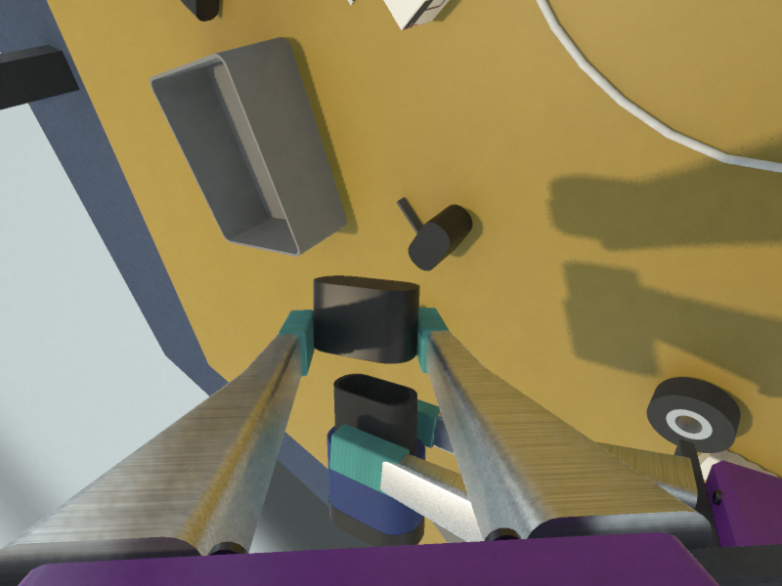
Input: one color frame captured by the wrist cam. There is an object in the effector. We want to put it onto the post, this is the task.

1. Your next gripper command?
Swing the object's tail end 2° left and 3° closer to the camera, pivoting on its leading end. Twist it 9° clockwise, as seen from its tail end. Move the object 4 mm right and 6 mm farther from the camera. Then slide it straight on.
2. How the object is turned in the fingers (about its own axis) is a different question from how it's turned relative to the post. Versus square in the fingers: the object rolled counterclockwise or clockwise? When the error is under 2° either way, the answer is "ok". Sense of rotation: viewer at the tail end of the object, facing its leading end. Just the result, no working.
Clockwise
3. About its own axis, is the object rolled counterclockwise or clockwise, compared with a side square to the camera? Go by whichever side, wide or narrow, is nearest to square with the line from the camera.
Clockwise
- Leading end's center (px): (364, 349)
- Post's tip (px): (374, 388)
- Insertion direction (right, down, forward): [0.00, 0.97, 0.24]
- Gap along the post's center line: 20 mm
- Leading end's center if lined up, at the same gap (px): (373, 344)
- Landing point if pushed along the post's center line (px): (364, 395)
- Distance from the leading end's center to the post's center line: 7 mm
